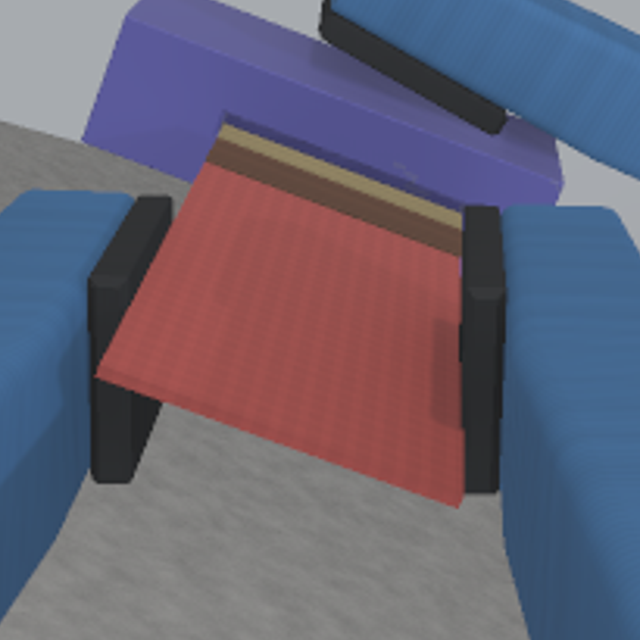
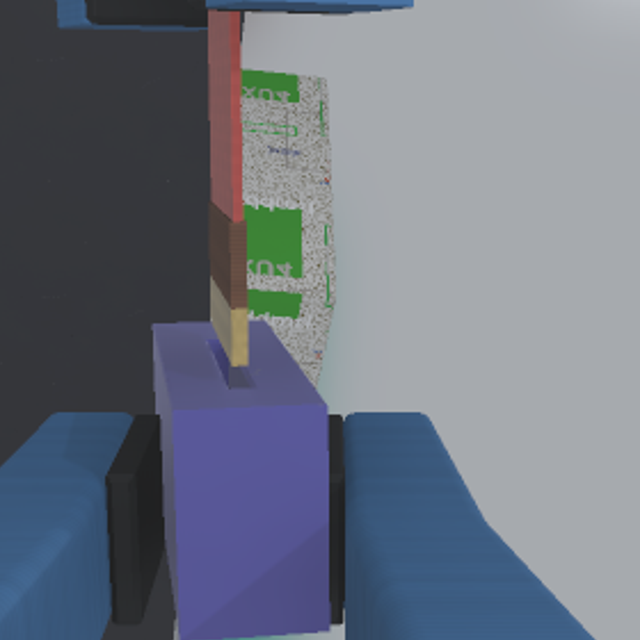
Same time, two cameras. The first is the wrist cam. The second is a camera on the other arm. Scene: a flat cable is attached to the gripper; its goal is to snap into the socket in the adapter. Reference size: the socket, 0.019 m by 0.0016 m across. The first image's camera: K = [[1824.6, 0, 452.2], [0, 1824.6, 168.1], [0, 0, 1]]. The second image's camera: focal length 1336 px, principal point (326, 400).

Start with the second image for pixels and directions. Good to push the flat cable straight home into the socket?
Yes. It's lined up and straight, so guide it straight in.

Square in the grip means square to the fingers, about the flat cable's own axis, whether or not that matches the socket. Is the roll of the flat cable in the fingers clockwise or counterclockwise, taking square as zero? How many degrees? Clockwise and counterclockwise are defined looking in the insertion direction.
Clockwise, 20°
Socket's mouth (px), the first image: (342, 170)
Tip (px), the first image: (340, 176)
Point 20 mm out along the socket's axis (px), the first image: (322, 254)
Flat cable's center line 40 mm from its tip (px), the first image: (294, 378)
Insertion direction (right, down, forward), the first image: [0.00, -0.27, 0.96]
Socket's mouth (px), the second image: (228, 361)
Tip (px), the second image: (228, 342)
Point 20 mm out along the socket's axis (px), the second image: (222, 93)
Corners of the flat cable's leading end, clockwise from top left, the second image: (210, 322), (224, 322), (248, 365), (232, 366)
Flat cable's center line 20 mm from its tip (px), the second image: (223, 72)
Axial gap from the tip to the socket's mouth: 1.5 mm
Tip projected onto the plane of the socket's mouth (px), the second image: (228, 361)
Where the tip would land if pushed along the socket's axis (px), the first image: (342, 170)

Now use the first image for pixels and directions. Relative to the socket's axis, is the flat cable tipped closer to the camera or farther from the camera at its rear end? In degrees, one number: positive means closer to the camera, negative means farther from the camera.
0
